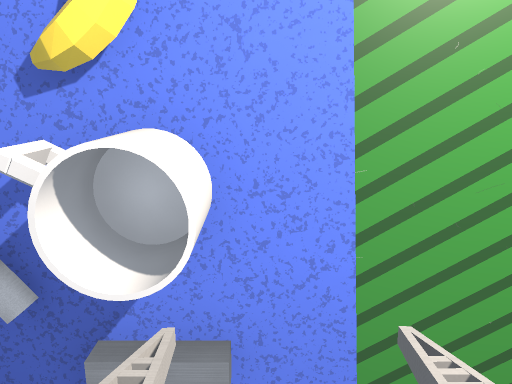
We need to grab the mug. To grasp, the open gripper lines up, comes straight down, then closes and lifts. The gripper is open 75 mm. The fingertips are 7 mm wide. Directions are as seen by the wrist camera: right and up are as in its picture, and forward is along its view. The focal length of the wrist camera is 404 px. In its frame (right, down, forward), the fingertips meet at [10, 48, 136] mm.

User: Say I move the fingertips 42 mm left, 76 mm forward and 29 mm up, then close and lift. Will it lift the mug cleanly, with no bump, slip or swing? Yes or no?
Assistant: Yes

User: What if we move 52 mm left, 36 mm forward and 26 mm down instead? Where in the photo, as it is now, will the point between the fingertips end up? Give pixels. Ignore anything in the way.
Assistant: [157, 367]

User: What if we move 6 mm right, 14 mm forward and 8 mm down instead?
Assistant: [299, 343]

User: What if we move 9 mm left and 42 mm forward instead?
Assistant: [259, 301]

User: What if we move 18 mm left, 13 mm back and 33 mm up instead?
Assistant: [229, 241]

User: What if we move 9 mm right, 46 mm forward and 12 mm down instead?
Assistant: [300, 327]

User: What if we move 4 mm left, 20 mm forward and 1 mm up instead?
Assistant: [272, 314]

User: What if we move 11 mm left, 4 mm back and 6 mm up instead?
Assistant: [254, 322]
